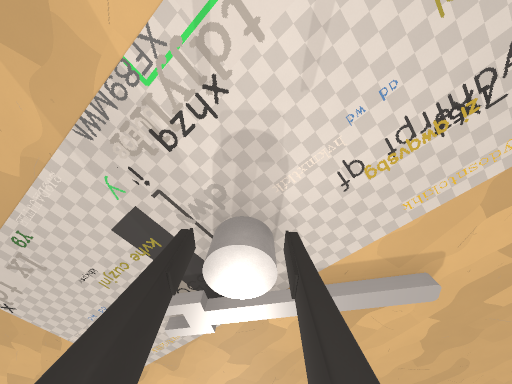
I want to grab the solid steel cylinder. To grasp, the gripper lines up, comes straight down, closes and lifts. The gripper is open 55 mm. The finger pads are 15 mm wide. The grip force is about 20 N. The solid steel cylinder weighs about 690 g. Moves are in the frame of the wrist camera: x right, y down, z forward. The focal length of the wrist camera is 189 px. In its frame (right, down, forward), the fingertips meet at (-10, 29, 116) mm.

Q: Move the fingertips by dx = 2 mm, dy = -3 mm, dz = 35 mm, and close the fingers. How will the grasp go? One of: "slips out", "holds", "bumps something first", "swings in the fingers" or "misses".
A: slips out
